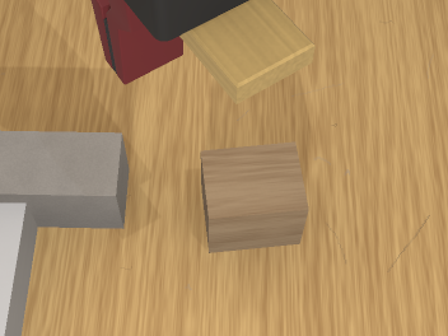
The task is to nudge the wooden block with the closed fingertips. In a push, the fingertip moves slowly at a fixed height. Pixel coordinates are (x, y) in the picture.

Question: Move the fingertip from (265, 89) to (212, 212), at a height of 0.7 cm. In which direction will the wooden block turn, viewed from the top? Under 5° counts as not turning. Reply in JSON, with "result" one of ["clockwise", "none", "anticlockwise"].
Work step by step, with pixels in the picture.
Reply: In the picture, it goes mostly down.
The center of mass is at (251, 198). Projected to the push's height, it's at (250, 208).
The push's line passes left of the center of mass.
Pushing down, left of the center of mass, turns it counterclockwise.
Answer: {"result": "anticlockwise"}
